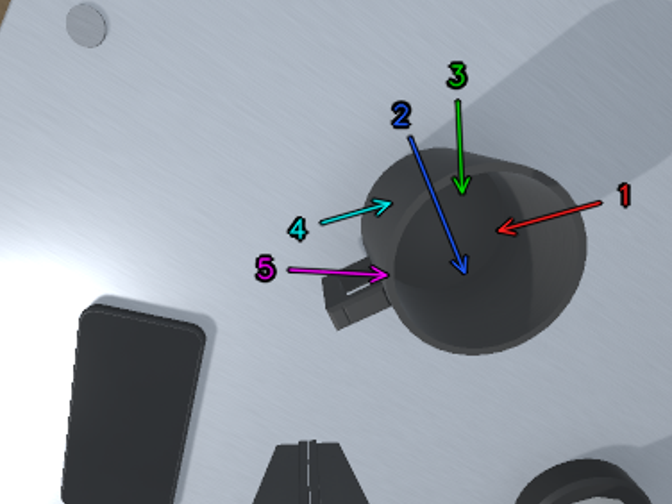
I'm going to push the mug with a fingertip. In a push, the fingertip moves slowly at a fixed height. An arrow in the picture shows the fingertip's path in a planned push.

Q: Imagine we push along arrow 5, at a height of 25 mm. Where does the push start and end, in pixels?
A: From (289, 270) to (385, 275)

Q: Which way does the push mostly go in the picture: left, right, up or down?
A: right

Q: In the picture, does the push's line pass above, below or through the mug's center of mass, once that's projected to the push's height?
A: Below it

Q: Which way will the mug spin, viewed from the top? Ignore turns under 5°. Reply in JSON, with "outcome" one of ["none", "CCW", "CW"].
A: {"outcome": "CCW"}
